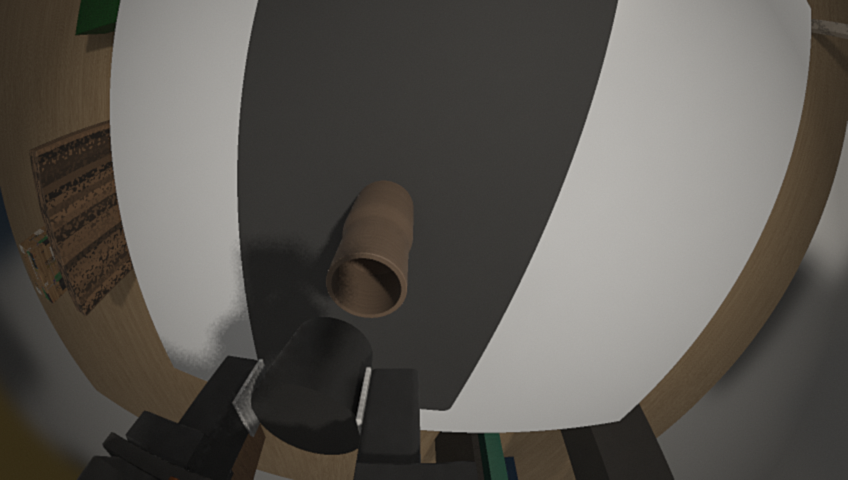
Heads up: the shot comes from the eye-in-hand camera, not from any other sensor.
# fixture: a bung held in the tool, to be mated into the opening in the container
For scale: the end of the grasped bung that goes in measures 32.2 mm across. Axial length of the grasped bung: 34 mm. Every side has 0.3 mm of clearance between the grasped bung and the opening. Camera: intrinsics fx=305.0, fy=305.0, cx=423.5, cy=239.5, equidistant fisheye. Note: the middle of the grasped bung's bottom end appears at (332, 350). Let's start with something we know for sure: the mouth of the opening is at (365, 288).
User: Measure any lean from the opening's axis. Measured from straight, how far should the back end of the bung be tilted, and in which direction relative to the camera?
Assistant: 8.1°, away from the camera
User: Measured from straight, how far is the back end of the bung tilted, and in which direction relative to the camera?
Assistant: 8.1°, toward the camera
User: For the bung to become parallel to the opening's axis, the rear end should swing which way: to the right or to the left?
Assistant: right
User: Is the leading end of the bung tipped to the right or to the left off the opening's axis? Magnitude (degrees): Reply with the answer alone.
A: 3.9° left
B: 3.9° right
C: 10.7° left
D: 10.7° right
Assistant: B
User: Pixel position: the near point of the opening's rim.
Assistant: (373, 259)
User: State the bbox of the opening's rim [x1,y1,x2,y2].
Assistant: [331, 258, 401, 314]
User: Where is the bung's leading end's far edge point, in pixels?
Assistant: (327, 375)
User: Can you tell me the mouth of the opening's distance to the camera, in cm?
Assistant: 14.2 cm
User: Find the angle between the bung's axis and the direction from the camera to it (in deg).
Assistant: 43.6°
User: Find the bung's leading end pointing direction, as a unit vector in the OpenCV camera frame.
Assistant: [0.00, -0.34, 0.94]
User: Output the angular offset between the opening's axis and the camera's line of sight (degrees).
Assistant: 38.7°
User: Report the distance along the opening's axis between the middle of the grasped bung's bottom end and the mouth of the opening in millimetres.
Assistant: 39.1 mm
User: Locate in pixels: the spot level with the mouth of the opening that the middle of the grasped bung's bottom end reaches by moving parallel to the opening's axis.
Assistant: (350, 285)
